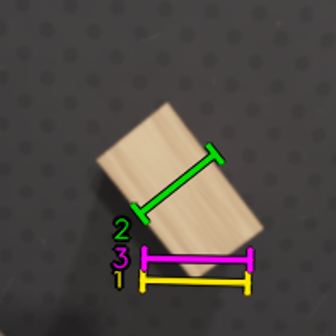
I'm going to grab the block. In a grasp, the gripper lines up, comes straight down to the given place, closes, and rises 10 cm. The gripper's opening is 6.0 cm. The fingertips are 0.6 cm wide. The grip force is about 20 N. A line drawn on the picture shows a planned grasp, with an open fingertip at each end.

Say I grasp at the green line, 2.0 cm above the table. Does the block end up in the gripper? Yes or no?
Yes
